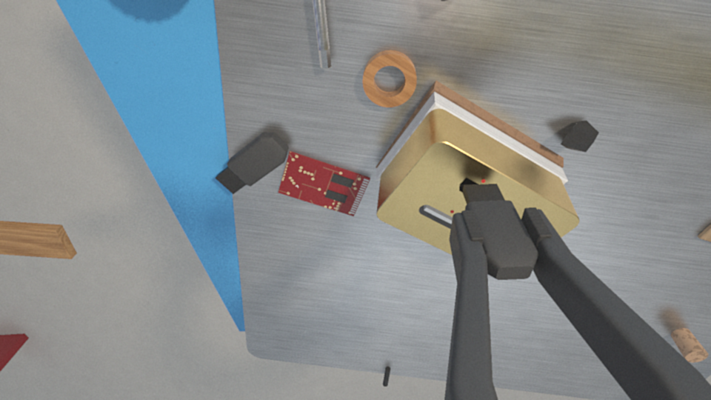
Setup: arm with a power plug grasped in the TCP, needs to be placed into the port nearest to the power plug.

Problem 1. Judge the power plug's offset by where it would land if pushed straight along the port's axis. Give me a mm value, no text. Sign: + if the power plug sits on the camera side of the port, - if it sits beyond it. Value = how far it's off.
4.5
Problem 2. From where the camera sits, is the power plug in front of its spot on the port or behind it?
in front
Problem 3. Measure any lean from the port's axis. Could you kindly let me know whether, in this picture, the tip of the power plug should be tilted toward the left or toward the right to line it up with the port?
The tip should be tilted toward the right.
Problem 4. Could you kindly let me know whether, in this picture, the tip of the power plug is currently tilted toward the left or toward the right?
The tip is tilted toward the left.
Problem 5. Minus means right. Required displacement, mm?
2.4 mm
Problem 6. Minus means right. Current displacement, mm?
-2.4 mm
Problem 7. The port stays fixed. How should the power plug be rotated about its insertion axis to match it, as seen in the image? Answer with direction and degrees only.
clockwise 31.0 degrees
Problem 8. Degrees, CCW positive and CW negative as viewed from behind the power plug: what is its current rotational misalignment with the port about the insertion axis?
31.0°
